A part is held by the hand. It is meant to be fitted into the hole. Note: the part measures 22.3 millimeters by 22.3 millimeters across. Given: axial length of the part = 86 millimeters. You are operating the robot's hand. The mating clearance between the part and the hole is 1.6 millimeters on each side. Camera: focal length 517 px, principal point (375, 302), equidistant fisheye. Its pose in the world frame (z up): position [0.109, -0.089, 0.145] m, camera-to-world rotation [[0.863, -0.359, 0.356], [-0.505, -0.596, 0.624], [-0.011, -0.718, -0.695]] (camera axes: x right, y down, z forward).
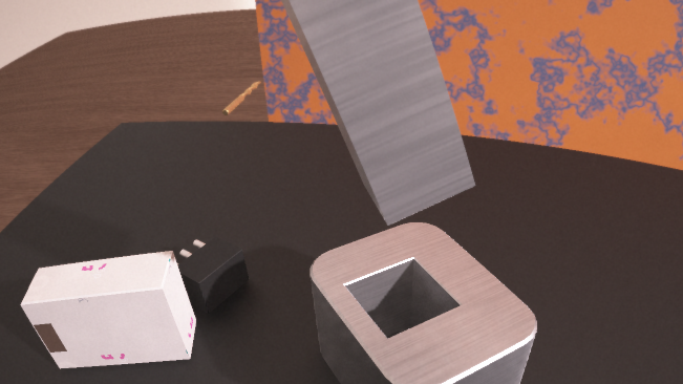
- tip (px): (416, 185)
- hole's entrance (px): (401, 294)
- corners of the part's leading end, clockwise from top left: (366, 185), (439, 152), (473, 186), (389, 225)
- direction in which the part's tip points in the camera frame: [0.34, 0.68, 0.66]
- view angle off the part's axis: 59°
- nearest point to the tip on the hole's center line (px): (405, 175)
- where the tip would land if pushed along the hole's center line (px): (411, 305)
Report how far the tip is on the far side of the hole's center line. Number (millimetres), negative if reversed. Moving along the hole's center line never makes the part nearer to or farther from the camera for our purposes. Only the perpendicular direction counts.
-5
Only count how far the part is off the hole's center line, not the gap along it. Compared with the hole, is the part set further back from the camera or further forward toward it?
Further forward
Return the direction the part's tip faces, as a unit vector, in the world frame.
[0.28, -0.16, -0.95]
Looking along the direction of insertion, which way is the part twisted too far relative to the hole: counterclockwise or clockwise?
clockwise
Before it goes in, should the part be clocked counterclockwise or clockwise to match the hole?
counterclockwise
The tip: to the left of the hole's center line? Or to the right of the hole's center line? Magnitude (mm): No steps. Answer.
right, 3 mm
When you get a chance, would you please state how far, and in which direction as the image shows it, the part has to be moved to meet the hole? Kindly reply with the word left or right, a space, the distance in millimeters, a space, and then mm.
left 3 mm
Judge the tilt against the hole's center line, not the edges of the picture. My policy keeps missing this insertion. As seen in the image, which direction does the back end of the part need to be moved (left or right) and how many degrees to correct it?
Right, 19 degrees
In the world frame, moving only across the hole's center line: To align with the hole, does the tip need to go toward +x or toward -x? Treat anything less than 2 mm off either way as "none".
none
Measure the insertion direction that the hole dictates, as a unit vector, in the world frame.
[0.00, 0.00, -1.00]
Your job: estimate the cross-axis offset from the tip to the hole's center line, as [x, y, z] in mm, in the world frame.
[0.4, 5.7, 0.0]
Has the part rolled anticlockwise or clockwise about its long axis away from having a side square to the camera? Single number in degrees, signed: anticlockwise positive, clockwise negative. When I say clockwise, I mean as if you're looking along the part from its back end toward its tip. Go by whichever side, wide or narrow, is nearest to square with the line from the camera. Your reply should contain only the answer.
9
